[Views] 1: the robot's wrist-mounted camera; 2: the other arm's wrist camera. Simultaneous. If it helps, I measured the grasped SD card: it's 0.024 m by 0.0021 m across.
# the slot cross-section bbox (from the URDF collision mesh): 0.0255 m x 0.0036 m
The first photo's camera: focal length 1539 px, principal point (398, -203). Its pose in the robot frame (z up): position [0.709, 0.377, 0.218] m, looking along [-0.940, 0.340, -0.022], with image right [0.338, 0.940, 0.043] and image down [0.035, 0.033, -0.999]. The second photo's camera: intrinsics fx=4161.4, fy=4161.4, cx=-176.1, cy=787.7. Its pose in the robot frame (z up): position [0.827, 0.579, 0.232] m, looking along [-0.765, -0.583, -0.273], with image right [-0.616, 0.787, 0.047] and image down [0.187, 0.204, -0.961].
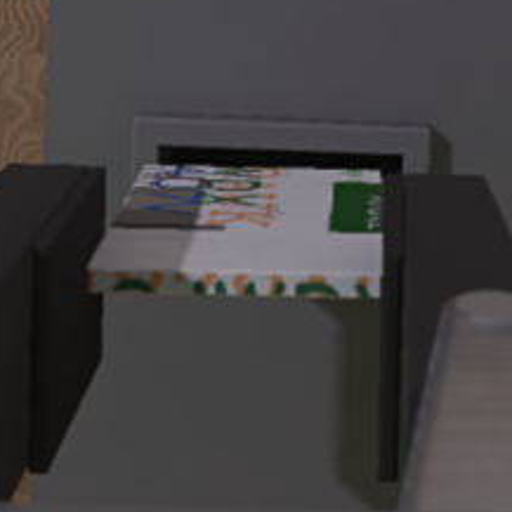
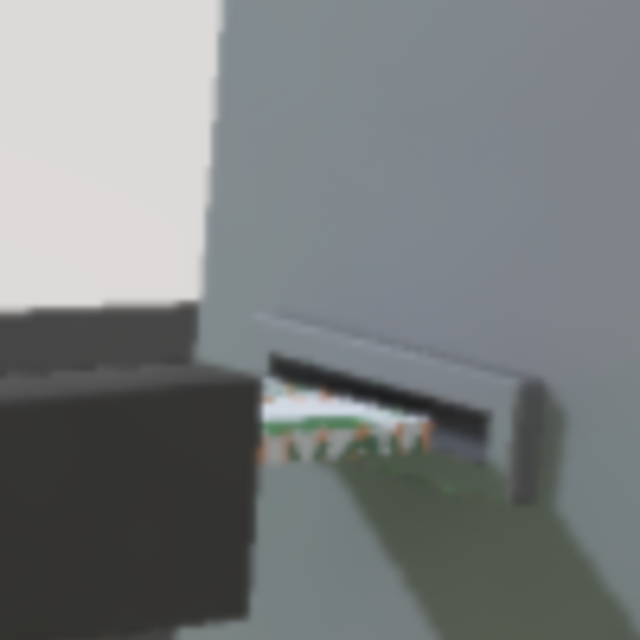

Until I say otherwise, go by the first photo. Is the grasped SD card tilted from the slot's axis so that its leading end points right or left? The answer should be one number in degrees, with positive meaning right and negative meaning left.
-0.3
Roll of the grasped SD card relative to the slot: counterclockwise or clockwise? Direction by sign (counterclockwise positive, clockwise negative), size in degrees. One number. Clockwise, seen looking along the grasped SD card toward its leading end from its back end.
+0.9
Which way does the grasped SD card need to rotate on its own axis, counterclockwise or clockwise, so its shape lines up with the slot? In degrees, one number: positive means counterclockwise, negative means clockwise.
-0.9
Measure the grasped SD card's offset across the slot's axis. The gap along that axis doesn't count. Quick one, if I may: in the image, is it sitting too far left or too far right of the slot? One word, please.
left
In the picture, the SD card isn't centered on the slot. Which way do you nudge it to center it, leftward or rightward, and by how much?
Rightward, 2 mm
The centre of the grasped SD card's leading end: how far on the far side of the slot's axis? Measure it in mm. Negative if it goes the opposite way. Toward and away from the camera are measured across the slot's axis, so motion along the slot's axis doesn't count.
+1
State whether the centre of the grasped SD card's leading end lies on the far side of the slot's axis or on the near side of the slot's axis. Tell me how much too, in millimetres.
far side, 1 mm
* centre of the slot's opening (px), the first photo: (281, 168)
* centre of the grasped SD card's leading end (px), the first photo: (262, 177)
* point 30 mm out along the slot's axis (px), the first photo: (258, 261)
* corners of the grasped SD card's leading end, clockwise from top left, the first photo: (144, 164), (380, 170), (379, 190), (144, 185)
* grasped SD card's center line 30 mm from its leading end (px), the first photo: (236, 275)
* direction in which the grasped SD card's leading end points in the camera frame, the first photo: [-0.02, -0.02, 1.00]
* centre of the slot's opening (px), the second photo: (374, 407)
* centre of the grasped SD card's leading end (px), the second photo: (326, 408)
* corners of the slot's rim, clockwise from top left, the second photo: (270, 354), (489, 414), (484, 462), (266, 400)
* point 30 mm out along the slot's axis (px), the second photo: (53, 432)
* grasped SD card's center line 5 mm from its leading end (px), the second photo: (274, 412)
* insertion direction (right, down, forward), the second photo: [0.84, -0.11, 0.53]
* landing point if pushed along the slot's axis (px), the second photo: (359, 405)
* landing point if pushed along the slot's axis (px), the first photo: (264, 169)
